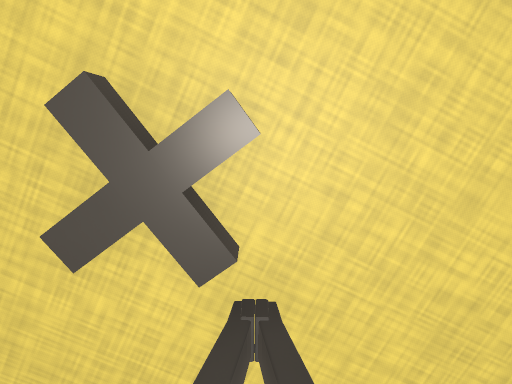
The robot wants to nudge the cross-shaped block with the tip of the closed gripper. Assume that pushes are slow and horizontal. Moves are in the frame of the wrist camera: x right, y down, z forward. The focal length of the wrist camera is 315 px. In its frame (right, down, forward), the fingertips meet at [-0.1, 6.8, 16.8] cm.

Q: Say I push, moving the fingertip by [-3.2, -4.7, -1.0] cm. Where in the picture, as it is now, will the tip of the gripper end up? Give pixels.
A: [191, 234]

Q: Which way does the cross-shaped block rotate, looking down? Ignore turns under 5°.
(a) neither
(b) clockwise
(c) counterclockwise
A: a

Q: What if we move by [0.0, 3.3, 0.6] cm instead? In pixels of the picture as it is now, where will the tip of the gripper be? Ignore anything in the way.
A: [254, 374]
